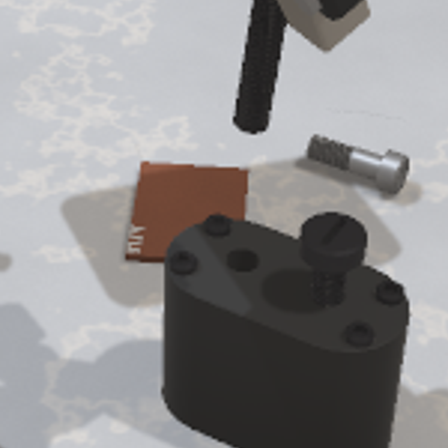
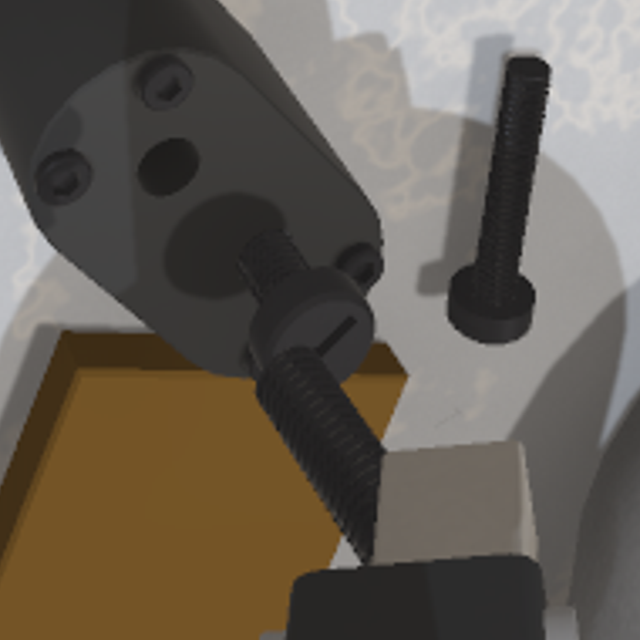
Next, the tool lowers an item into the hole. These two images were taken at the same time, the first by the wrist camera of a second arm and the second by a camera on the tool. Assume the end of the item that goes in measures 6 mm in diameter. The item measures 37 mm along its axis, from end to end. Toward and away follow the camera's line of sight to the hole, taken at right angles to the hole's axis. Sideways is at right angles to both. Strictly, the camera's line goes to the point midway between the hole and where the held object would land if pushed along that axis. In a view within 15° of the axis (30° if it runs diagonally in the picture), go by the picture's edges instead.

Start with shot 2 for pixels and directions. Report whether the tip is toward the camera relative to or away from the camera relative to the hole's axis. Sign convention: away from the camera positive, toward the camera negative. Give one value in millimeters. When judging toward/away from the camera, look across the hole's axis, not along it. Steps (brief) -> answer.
Shot 2: tip at [286, 375], hole at [168, 167]
Shot 1: tip at [250, 124], hole at [242, 260]
Let g be the gap along the axis, d the offset away from shot 2's camera, and s the offset to the right in shot 2
s ≈ 0.0 mm
In shot 2 it looks 18.9 mm out along the axis: 0.64 g + 0.77 d = 18.9
In shot 1 it looks 22.4 mm out along the axis: 0.76 g - 0.42 d + 0.5 s = 22.4
Solving: g = 29.5 mm, d = 0.0 mm
So: 0.0
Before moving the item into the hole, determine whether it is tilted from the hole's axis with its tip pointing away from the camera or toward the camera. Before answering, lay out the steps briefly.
Tip at [286, 375]
10 mm back along its center line: [345, 462]
If it were straight, that would be at [336, 463]
The difference has a component of 5.8 px away from the camera
At about 9.24 px/mm, that's 5.8 / 9.24 = 0.6 mm
Its rear end leans asin(0.6 / 10) = 3° that way, so its tip points toward the camera
So: Toward
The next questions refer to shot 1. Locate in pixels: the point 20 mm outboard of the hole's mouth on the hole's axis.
[247, 170]
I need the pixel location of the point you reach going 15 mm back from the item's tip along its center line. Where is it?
[263, 47]
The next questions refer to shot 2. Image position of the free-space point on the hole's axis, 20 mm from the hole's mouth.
[244, 300]
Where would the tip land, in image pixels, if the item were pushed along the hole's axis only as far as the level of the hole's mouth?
[168, 167]
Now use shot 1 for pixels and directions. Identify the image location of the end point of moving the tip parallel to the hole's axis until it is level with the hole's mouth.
[242, 260]
